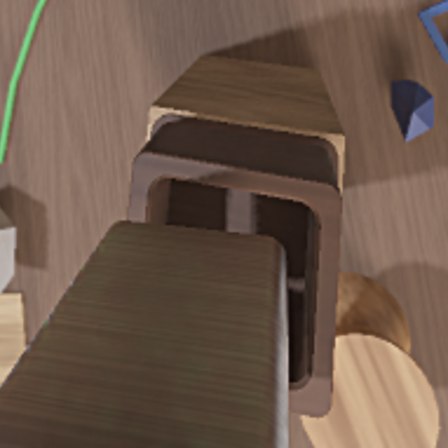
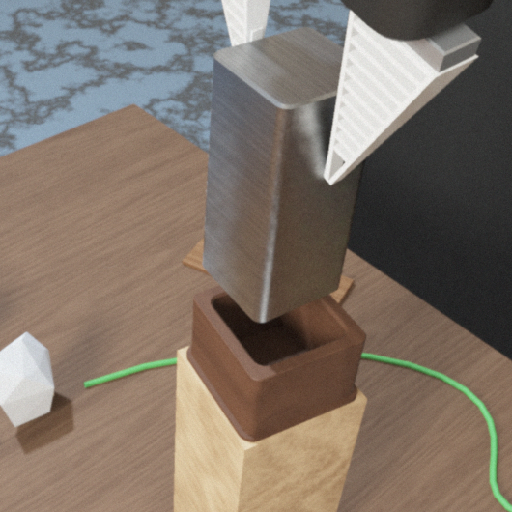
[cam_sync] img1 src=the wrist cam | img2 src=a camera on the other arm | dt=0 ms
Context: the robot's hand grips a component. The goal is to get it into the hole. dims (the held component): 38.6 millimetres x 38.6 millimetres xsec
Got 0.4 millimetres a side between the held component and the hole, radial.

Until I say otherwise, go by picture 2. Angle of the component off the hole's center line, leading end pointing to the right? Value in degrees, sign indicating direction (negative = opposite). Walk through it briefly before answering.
Leading end at (269, 276)
50 mm back along its center line: (284, 164)
If it were straight, that would be at (283, 164)
The difference has a component of 0.5 px to the right
At about 3.04 px/mm, that's 0.5 / 3.04 = 0.2 mm
Its back end leans asin(0.2 / 50) = 0° that way
=> 0
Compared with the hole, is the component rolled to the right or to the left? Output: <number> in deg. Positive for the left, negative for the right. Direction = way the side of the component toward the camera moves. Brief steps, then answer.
Across its leading end, its midline runs from (228, 293) to (308, 260)
Matched to the hole, that would run from (226, 290) to (311, 262)
So it's rolled about 5° to the right
=> -5
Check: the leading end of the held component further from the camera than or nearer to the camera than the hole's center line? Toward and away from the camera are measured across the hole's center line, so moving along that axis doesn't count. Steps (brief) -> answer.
Picture 2: leading end at (269, 276), hole at (278, 315)
Picture 1: leading end at (193, 324), hole at (226, 278)
Let g be the gap along the axis, d the offset away from picture 2's camera, and s the offset to the right in picture 2
s ≈ -5.1 mm
In picture 2 it looks 14.0 mm out along the axis: 0.71 g + 0.7 d + 0.01 s = 14.0
In picture 1 it looks -4.8 mm across the axis (right is positive): -0.87 d + 0.5 s = -4.8
Solving: g = 17.2 mm, d = 2.6 mm
=> further
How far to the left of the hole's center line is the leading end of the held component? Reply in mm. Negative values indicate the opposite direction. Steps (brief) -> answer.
Leading end at (269, 276), hole at (278, 315)
Gap along the axis ≈ 17.2 mm
Pushed straight in, it lands at (265, 309)
Its miss has a component of 13.3 px to the left
Scale that way ≈ 2.61 px/mm
Offset = 13.3 / 2.61 = 5.1 mm
=> 5.1
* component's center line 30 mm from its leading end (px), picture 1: (168, 422)
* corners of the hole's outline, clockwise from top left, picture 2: (208, 298), (294, 270), (350, 333), (260, 367)
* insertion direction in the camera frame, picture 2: [-0.02, 0.73, 0.69]
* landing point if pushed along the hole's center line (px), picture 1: (203, 285)
